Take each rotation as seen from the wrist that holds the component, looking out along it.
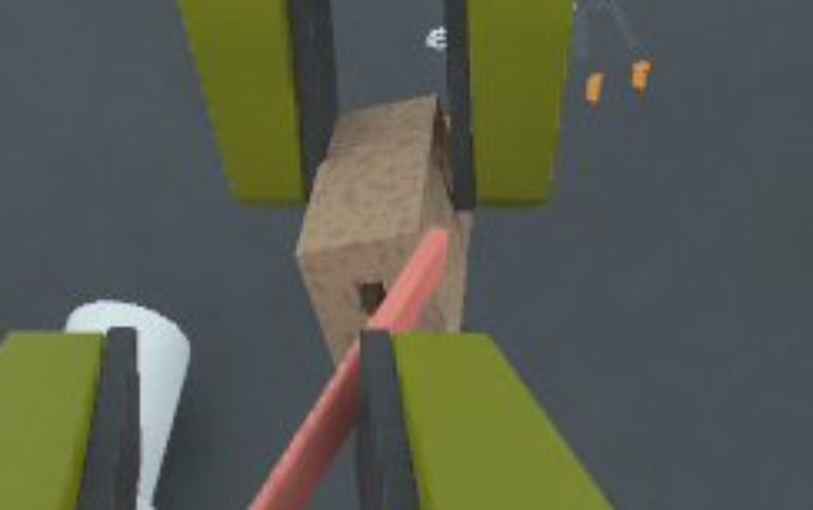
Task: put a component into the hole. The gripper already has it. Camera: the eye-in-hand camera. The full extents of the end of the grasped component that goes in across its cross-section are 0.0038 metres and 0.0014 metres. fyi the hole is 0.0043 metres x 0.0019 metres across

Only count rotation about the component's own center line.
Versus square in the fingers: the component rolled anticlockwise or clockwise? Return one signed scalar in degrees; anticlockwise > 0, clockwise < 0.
-3.6
